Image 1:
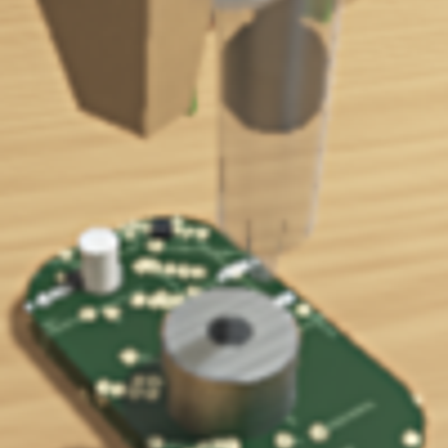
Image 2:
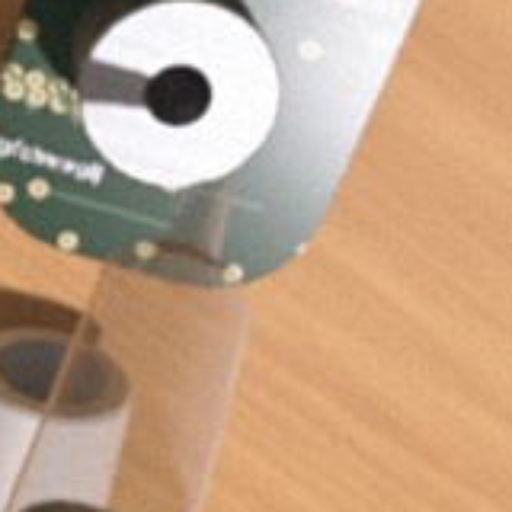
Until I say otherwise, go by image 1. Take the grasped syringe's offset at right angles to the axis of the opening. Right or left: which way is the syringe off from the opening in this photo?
It's off to the right.
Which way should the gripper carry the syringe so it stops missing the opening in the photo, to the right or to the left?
It should carry it to the left.
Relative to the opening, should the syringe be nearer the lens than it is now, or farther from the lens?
Farther
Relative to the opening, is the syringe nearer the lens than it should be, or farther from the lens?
Nearer
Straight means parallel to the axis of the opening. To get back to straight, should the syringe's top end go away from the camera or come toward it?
Away
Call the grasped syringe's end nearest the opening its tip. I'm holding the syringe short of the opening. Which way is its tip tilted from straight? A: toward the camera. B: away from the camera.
B
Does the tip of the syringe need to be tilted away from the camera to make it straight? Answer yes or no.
no
